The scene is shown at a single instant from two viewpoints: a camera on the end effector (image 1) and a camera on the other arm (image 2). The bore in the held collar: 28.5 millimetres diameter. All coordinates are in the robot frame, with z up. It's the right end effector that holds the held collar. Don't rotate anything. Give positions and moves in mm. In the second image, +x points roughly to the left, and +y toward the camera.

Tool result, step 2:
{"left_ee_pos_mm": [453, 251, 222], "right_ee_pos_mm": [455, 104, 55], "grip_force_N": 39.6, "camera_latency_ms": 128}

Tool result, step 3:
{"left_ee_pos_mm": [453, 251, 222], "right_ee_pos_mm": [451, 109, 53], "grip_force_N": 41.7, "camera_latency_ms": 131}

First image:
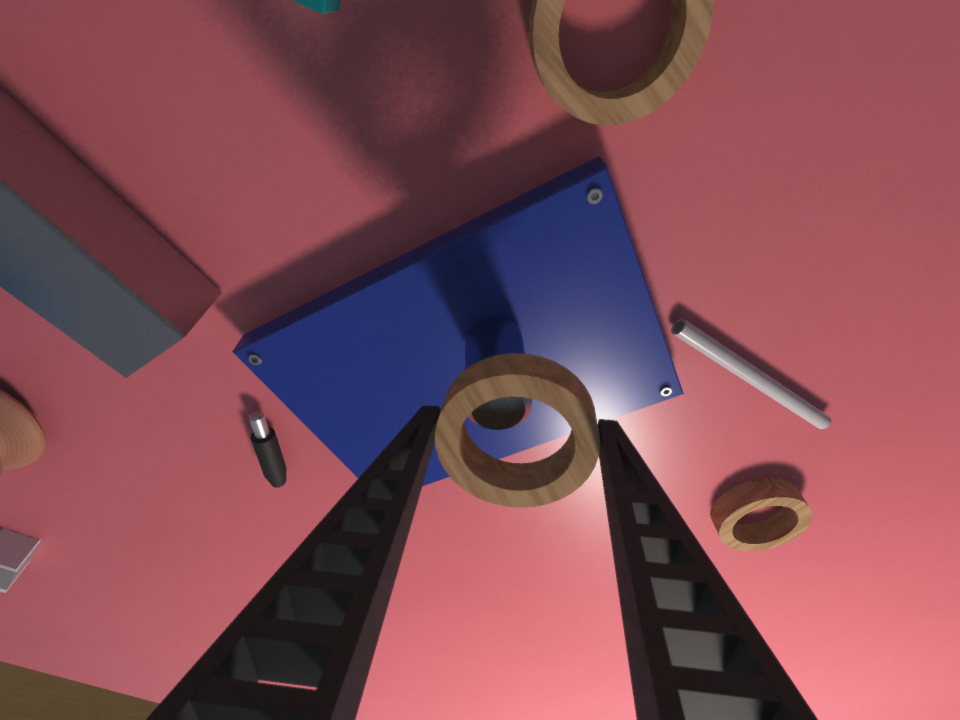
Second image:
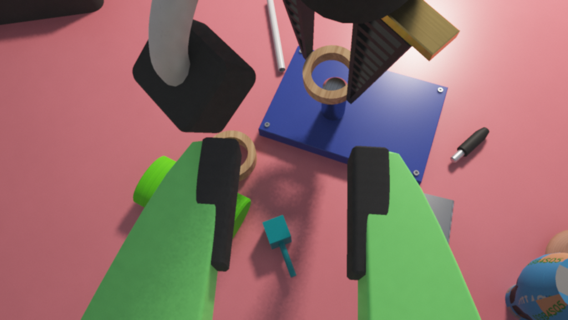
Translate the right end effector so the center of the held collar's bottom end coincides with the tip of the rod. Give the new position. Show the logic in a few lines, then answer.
Now at [451, 109, 53]
Move by [-4, 3, -4]
x: 451 - 4 = 447
y: 109 + 3 = 112
z: 53 - 4 = 49
Answer: [447, 112, 49]

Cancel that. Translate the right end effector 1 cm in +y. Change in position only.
[0, 10, 0]

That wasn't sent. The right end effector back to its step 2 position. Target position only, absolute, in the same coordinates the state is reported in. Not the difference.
[455, 104, 55]
